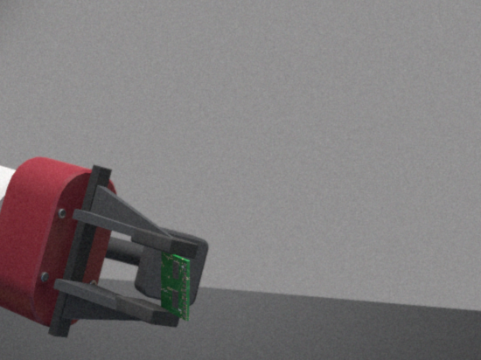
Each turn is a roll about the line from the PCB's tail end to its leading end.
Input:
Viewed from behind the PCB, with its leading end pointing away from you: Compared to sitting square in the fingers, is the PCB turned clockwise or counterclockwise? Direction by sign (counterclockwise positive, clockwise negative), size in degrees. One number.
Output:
-15
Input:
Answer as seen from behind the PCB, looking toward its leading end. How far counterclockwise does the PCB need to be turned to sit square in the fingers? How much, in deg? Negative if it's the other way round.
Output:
15
